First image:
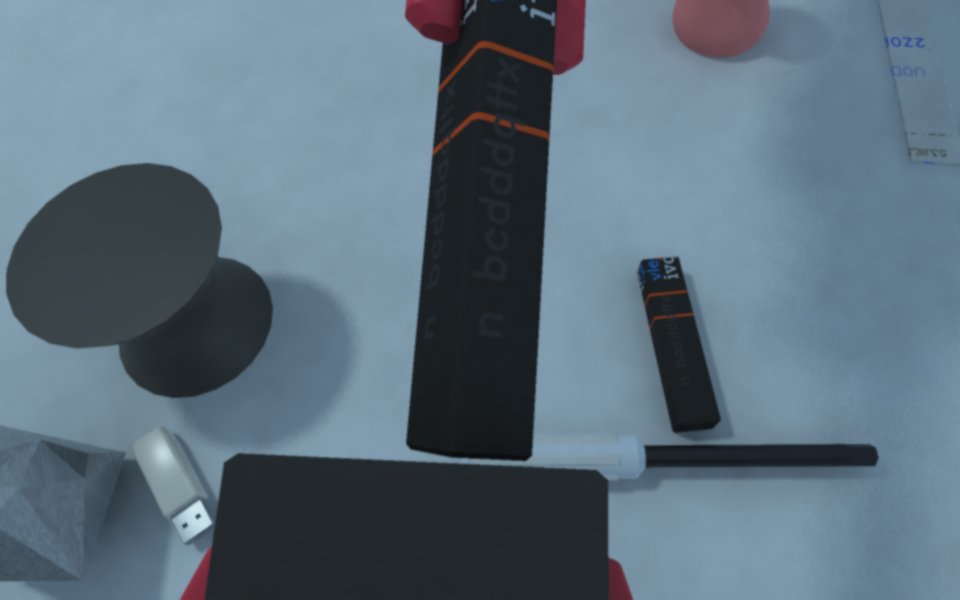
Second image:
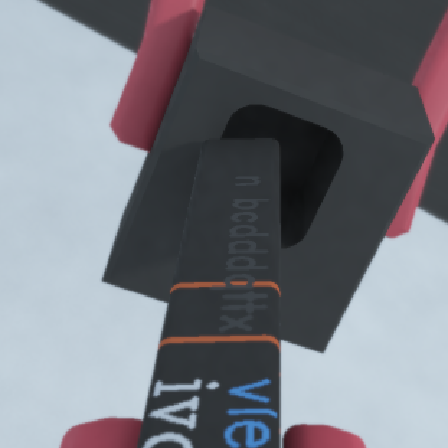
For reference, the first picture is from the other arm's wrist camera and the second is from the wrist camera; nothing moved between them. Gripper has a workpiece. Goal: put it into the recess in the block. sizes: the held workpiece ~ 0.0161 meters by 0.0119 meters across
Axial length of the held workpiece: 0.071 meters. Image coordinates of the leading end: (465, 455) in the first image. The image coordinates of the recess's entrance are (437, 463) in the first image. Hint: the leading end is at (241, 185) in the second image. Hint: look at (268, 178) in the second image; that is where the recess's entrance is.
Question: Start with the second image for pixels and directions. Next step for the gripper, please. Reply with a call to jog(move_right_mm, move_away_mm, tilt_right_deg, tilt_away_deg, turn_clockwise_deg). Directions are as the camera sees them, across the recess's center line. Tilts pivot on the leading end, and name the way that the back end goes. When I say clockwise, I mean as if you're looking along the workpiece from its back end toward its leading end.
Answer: jog(4.1, -0.7, 0, 4, 23)
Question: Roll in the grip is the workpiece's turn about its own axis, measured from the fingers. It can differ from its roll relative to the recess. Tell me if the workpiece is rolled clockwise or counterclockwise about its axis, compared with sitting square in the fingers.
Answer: counterclockwise
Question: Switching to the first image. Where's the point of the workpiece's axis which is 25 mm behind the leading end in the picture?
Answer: (479, 271)
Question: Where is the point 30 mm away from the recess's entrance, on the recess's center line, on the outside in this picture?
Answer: (450, 242)
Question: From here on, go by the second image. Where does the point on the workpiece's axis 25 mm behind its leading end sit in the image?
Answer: (234, 265)
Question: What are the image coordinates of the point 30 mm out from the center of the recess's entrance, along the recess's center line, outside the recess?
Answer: (264, 291)
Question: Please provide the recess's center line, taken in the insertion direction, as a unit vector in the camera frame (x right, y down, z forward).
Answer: [-0.05, -0.37, 0.93]
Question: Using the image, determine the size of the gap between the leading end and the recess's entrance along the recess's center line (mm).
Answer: 1.2
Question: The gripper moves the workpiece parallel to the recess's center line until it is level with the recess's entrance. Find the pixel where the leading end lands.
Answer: (242, 181)
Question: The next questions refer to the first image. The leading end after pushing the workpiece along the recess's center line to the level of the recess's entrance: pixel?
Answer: (465, 464)
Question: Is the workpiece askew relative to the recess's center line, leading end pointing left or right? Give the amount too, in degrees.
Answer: 1.4° left
